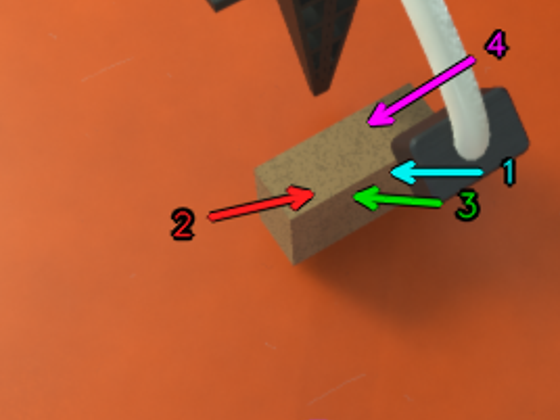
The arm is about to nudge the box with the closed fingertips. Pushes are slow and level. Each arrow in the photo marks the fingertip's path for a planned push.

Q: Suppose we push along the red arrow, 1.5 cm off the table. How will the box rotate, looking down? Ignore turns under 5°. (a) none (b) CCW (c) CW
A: a

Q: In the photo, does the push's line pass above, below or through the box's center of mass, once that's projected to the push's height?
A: Through it

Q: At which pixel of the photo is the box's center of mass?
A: [350, 176]
